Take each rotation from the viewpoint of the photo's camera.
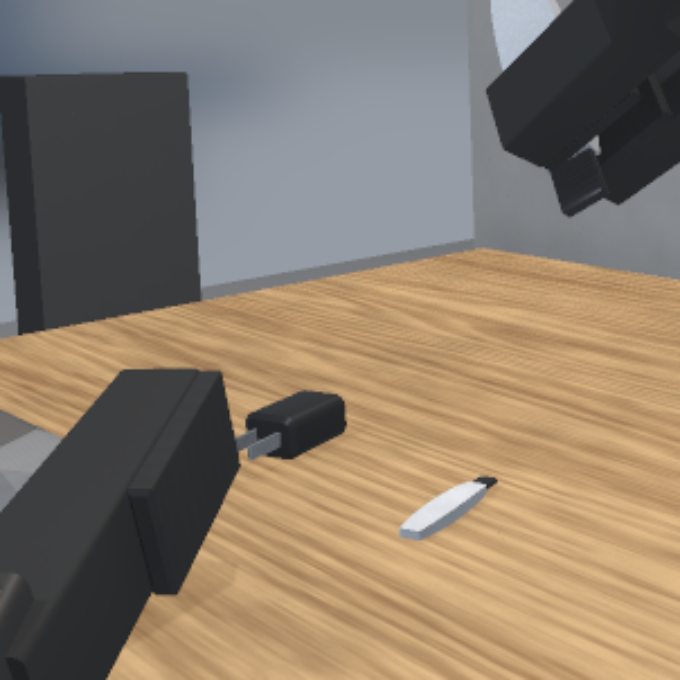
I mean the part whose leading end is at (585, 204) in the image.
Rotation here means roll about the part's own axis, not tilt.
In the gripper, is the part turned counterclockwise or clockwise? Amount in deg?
Clockwise, 11°
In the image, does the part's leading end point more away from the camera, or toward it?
Toward
